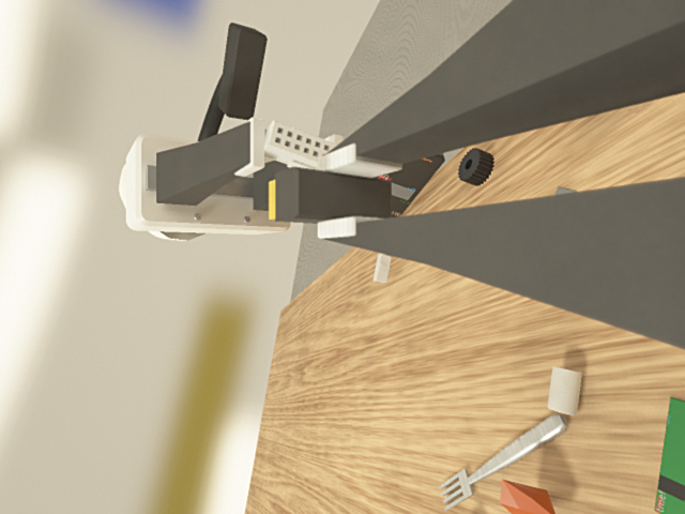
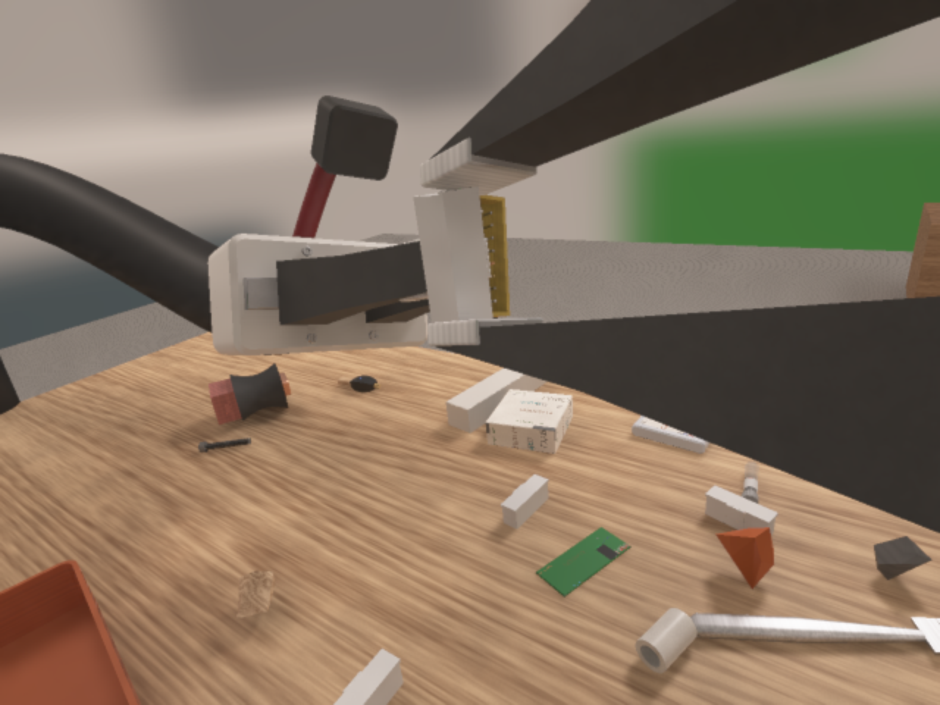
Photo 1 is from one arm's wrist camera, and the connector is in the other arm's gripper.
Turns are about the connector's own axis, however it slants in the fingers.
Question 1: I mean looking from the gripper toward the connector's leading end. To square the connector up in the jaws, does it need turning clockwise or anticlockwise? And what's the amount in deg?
13° clockwise
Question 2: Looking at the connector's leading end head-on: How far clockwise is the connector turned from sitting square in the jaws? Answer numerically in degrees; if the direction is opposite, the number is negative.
13
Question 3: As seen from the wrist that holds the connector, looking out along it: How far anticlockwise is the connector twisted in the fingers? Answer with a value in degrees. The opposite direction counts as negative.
13
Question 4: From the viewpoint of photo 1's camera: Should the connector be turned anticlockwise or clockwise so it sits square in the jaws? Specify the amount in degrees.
13° anticlockwise
